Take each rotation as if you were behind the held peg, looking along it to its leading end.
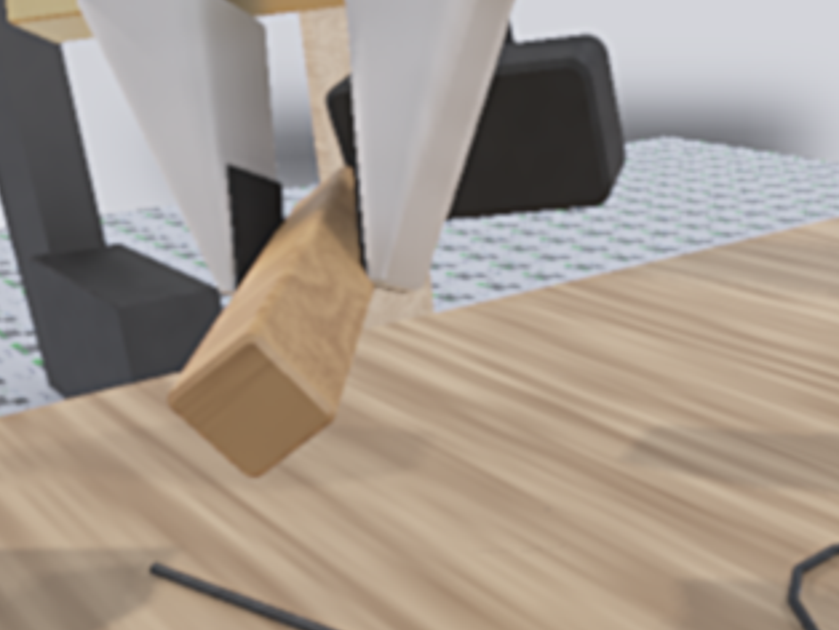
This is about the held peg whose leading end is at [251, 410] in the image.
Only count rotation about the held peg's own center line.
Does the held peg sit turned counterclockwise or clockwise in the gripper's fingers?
clockwise
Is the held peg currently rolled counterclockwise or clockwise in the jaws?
clockwise
